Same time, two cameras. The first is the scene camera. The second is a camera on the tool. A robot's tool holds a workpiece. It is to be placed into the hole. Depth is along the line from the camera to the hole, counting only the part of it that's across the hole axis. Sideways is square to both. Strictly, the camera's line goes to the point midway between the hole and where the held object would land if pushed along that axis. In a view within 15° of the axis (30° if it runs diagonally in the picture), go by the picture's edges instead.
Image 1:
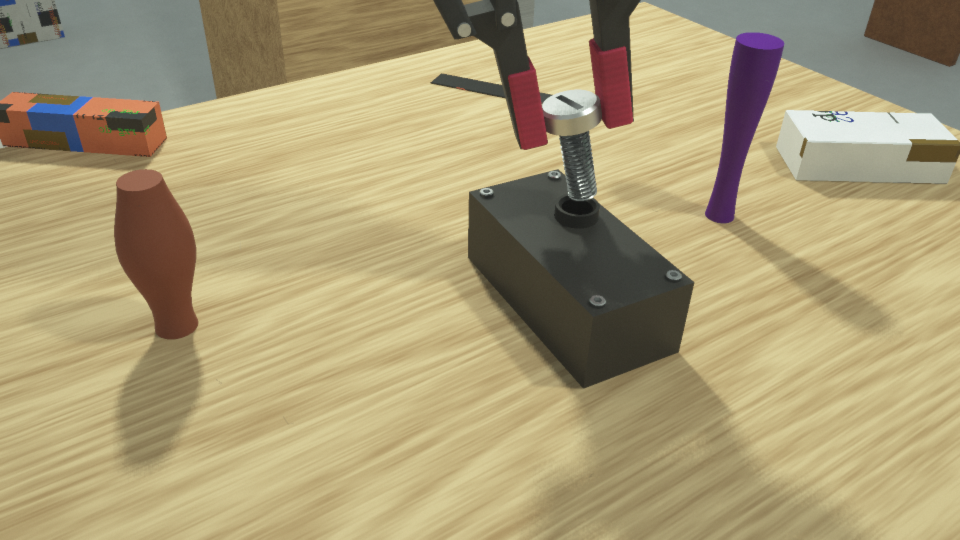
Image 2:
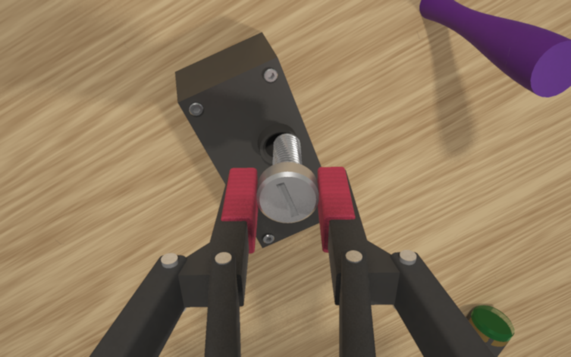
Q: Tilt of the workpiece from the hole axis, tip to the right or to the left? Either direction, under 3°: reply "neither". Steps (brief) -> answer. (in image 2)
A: Tip at (287,145)
30 mm back along its center line: (287,183)
If it were straight, that would be at (304,183)
The difference has a component of 15.6 px to the left
At about 2.62 px/mm, that's 15.6 / 2.62 = 6.0 mm
Its tail end leans asin(6.0 / 30) = 12° that way, so its tip points to the right
Answer: right
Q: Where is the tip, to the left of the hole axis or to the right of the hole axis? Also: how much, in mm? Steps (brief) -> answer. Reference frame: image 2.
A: Tip at (287,145), hole at (279,147)
Gap along the axis ≈ 3.2 mm
Pushed straight in, it lands at (285,141)
Its miss has a component of 7.5 px to the right
Scale that way ≈ 2.27 px/mm
Offset = 7.5 / 2.27 = 3.3 mm
Answer: 3.3 mm right
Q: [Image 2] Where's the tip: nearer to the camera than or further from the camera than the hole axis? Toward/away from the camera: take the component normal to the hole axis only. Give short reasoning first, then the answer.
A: Image 2: tip at (287,145), hole at (279,147)
Image 1: tip at (582,193), hole at (577,204)
Let g be the gap along the axis, d the offset away from image 2's camera, and s the offset to the right in image 2
s ≈ 3.3 mm
In image 2 it looks 0.3 mm out along the axis: 0.54 g + 0.84 d - 0.01 s = 0.3
In image 1 it looks 4.5 mm out along the axis: 0.85 g - 0.42 d + 0.31 s = 4.5
Solving: g = 3.3 mm, d = -1.7 mm
Answer: nearer
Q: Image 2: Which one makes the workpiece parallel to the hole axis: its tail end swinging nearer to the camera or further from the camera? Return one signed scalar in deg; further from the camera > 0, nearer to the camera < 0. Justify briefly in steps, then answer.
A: Tip at (287,145)
30 mm back along its center line: (287,183)
If it were straight, that would be at (304,183)
The difference has a component of 6.0 px nearer to the camera
At about 2.08 px/mm, that's 6.0 / 2.08 = 2.9 mm
Its tail end leans asin(2.9 / 30) = 6° that way, so its tip points further from the camera
Answer: 6
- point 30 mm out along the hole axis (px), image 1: (584,137)
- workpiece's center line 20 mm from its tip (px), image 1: (576,150)
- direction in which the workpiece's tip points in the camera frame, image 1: [0.20, 0.79, 0.59]
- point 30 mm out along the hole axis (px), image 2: (296,185)
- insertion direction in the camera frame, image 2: [-0.22, -0.55, 0.80]
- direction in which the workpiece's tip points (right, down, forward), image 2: [0.00, -0.55, 0.84]
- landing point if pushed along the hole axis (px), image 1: (582,200)
